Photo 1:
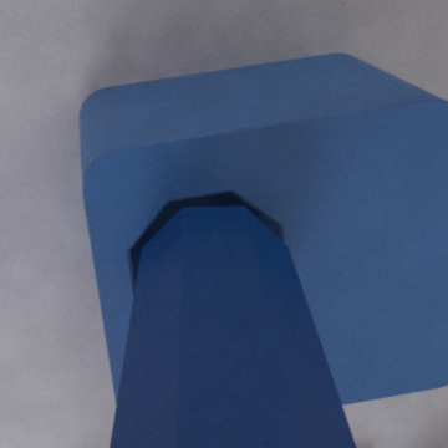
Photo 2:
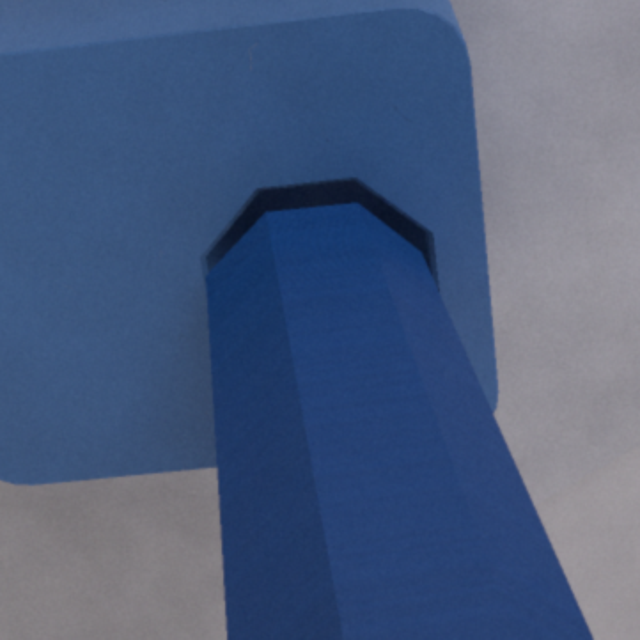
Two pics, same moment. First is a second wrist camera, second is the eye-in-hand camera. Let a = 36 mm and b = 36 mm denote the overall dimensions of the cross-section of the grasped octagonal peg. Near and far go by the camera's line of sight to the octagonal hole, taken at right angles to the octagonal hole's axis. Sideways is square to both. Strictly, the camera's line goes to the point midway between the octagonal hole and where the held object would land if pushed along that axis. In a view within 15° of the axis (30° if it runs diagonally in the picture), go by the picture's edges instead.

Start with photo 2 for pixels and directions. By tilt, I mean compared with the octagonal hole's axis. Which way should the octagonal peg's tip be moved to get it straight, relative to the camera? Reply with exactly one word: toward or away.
away
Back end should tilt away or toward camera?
toward
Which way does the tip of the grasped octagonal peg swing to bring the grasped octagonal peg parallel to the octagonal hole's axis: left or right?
right
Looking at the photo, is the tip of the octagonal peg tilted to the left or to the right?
To the left.
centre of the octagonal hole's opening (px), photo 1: (208,267)
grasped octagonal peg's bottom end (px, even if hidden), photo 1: (215,273)
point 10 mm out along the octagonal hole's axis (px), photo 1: (216,287)
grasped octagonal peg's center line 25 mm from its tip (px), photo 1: (219,323)
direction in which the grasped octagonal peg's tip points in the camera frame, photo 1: [0.07, -0.19, 0.98]
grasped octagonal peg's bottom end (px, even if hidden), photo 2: (316,298)
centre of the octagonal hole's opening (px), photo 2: (322,288)
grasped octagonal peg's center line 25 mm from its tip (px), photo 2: (337,390)
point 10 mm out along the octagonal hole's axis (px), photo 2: (320,318)
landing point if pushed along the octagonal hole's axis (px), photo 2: (316,288)
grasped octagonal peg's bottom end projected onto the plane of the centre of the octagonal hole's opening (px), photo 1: (212,267)
